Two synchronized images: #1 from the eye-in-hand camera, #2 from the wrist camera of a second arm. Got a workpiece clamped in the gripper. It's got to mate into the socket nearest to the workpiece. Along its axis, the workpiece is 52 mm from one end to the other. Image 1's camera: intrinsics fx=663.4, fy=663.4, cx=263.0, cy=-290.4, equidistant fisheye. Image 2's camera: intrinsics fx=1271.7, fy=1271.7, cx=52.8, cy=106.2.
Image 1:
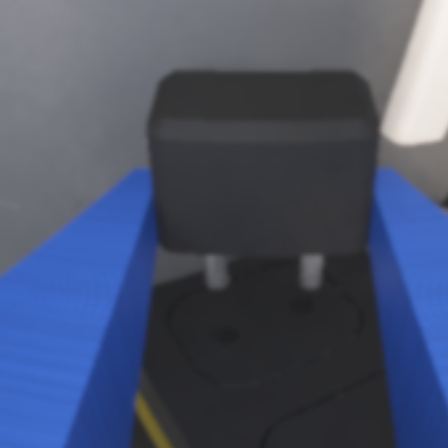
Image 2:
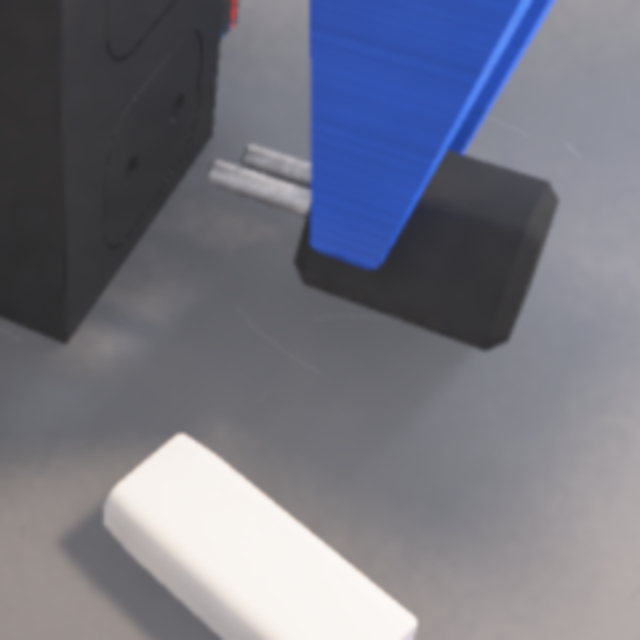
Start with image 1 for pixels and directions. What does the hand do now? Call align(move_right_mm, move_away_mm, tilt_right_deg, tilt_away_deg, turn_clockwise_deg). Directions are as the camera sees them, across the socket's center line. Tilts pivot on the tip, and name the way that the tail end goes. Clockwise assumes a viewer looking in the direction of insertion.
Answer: align(0.3, 0.0, 0, 0, -29)
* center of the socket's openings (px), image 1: (265, 320)
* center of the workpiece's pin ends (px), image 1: (263, 284)
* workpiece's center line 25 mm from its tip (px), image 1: (263, 204)
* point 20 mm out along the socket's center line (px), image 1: (265, 266)
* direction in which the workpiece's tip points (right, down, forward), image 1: [0.00, 1.00, 0.00]
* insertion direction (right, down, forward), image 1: [0.00, 1.00, 0.00]
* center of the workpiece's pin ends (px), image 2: (228, 162)
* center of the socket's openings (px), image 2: (154, 138)
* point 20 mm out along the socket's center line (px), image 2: (261, 174)
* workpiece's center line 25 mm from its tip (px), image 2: (370, 210)
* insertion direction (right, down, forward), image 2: [-0.87, -0.30, 0.39]
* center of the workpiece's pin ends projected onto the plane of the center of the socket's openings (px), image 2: (155, 138)
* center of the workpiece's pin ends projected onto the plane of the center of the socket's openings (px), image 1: (263, 320)
